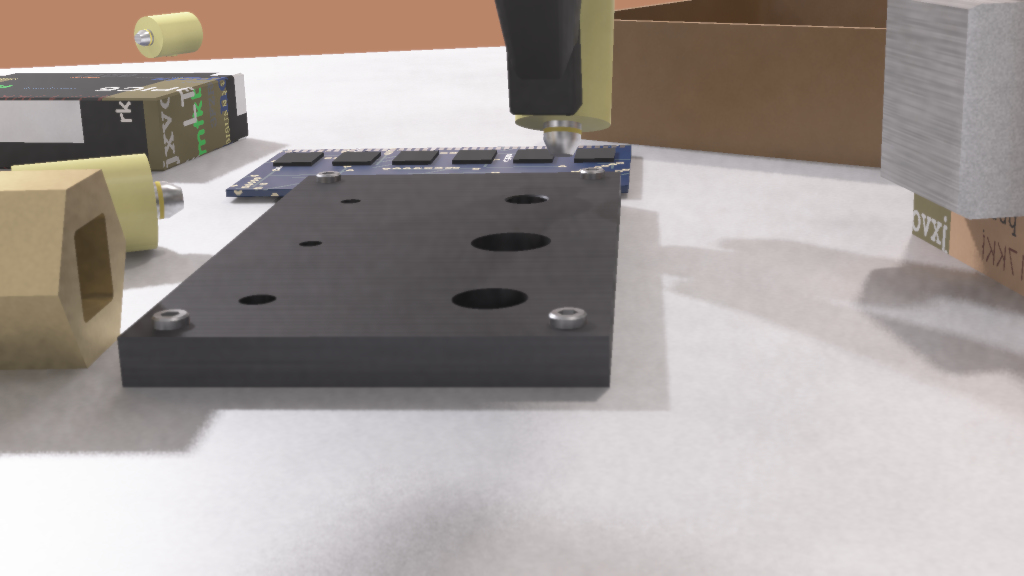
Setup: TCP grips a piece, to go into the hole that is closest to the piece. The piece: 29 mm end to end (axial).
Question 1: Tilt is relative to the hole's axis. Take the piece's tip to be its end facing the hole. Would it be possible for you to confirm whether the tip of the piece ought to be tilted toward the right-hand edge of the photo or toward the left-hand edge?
It ought to be tilted toward the right-hand edge.
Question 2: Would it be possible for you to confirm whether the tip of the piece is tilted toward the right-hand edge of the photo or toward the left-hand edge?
It is tilted toward the left-hand edge.
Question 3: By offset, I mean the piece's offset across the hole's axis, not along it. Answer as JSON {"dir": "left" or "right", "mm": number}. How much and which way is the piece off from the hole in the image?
{"dir": "right", "mm": 7}
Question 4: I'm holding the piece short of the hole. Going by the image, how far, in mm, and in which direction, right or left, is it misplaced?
7 mm, right
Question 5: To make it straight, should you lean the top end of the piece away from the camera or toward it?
toward
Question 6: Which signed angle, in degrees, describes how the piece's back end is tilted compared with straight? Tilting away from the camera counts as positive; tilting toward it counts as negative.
+19°
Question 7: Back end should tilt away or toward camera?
toward
